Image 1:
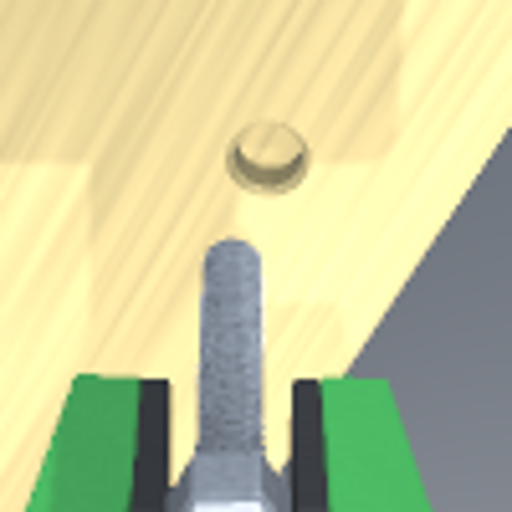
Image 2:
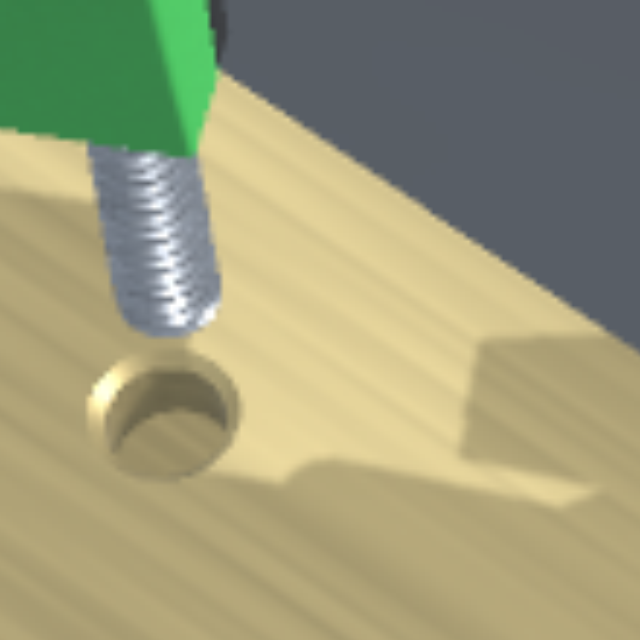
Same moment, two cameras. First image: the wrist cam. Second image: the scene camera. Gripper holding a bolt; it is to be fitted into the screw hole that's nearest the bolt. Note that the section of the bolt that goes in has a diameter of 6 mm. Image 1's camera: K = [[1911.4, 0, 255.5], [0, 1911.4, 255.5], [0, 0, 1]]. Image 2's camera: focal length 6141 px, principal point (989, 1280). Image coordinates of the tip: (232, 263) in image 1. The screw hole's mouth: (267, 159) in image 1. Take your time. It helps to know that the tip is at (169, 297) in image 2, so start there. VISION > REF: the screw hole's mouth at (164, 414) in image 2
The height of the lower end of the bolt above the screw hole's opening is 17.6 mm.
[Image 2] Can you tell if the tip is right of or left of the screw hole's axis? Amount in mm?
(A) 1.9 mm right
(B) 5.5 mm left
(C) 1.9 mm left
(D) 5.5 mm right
A
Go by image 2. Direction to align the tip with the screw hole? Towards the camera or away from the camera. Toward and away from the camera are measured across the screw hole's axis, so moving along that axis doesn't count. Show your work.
Image 2: tip at (169, 297), screw hole at (164, 414)
Image 1: tip at (232, 263), screw hole at (267, 159)
Let g be the gap along the axis, d the offset away from image 2's camera, and s the offset to the right in image 2
s ≈ 1.9 mm
In image 2 it looks 6.1 mm out along the axis: 0.53 g + 0.85 d = 6.1
In image 1 it looks 10.6 mm out along the axis: 0.42 g - 0.45 d + 0.79 s = 10.6
Solving: g = 17.6 mm, d = -3.8 mm
Answer: Away
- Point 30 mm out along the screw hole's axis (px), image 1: (251, 296)
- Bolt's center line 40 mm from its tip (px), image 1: (229, 502)
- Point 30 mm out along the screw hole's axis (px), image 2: (91, 124)
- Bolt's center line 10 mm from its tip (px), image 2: (149, 189)
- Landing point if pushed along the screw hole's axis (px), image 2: (208, 460)
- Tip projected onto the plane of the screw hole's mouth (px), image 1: (243, 185)
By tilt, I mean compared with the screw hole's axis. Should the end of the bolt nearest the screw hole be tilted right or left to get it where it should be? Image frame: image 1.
right
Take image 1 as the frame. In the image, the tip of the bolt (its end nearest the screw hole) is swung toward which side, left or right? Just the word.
left
